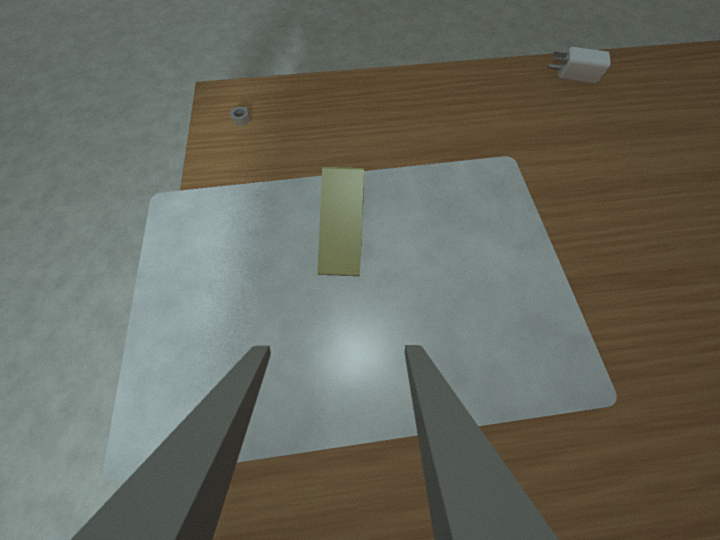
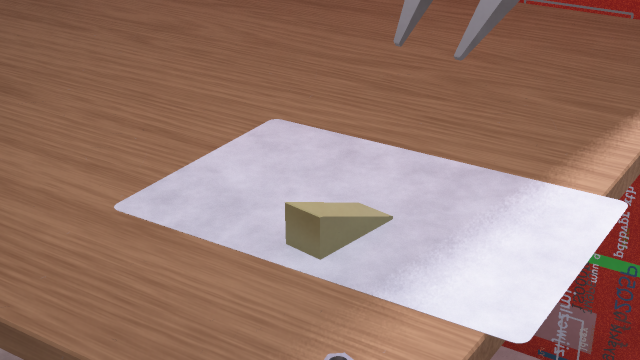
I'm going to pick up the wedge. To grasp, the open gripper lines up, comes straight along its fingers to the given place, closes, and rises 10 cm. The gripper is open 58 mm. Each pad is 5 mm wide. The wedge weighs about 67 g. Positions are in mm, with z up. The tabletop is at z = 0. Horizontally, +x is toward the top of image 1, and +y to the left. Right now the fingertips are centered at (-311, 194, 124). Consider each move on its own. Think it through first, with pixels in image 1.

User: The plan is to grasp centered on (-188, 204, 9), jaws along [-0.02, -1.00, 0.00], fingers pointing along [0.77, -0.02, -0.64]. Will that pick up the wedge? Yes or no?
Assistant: Open fingertips: (308, 234) and (370, 235)
Their height above the table: 9 mm
Way in: clear.
The fingers overlap it by 11 mm from their tips.
Width at the pads: 38 mm
Once gripped, the pads press on it head-on.
Weight: about 67 g
Center of mass: (342, 213)
The pads can hold that.
Answer: Yes

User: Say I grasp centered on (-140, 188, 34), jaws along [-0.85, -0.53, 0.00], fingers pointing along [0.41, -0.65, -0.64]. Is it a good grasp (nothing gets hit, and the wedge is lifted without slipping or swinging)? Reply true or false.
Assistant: Open fingertips: (340, 155) and (373, 197)
Their height above the table: 34 mm
Way in: clear.
The fingers overlap it by 10 mm from their tips.
They meet a corner or a slope.
That's too steep for friction to hold.
Answer: false

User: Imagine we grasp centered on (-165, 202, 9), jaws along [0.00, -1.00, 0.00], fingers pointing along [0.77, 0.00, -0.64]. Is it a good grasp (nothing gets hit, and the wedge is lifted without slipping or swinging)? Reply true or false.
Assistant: Open fingertips: (312, 214) and (372, 214)
Their height above the table: 9 mm
Way in: clear.
The fingers overlap it by 21 mm from their tips.
Width at the pads: 39 mm
Once gripped, the pads press on it head-on.
Weight: about 67 g
Center of mass: (342, 213)
The pads can hold that.
Answer: true

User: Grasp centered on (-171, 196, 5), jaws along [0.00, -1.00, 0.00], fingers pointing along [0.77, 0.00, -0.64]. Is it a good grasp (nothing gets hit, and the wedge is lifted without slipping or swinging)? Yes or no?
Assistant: Open fingertips: (318, 221) and (378, 221)
Their height above the table: 5 mm
Way in: clear.
The fingers overlap it by 22 mm from their tips.
Width at the pads: 38 mm
Once gripped, the pads press on it head-on.
Weight: about 67 g
Center of mass: (342, 213)
The pads can hold that.
Answer: Yes

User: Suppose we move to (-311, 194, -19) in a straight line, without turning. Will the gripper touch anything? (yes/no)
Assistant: Path of the gripper's tip: (337, 348) to (349, 374)
Height above the table: 124 mm to -19 mm
After 123 mm, a finger hits the table at (312, 375).
Answer: yes
